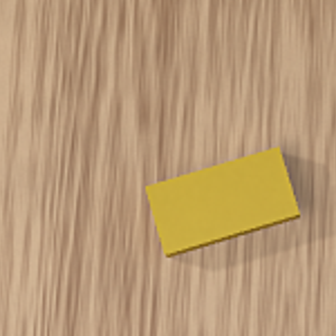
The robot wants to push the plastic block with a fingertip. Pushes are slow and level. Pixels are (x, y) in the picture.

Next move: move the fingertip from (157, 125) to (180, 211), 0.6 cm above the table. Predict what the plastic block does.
It slides, and turns counterclockwise by about 35° (seen from above).
